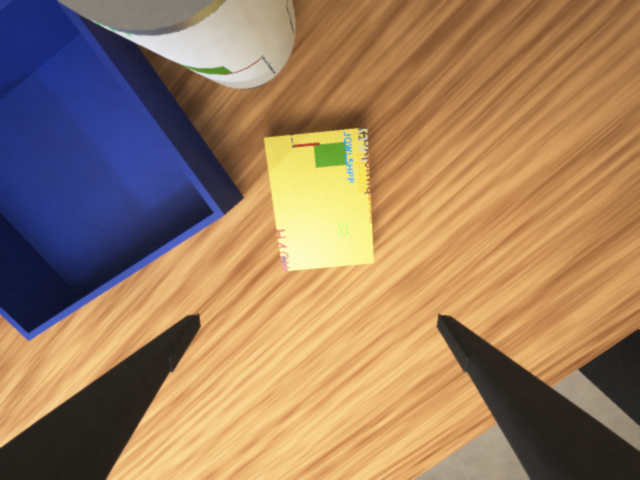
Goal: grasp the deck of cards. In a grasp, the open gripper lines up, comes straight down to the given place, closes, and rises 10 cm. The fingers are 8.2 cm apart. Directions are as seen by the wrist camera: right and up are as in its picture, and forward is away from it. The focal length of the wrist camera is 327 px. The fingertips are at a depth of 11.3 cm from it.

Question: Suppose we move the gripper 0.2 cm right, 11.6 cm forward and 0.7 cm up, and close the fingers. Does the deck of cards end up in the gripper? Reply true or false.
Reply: false

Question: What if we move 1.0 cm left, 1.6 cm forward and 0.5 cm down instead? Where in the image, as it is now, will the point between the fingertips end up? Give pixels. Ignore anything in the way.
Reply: (293, 323)

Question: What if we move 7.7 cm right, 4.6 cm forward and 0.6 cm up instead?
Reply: (477, 284)

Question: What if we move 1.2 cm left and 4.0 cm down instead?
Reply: (283, 435)

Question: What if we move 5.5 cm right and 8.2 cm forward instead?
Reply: (412, 286)

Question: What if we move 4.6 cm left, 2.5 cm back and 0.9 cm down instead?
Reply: (147, 375)

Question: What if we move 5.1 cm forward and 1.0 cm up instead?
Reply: (319, 274)

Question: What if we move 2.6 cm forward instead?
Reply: (319, 305)
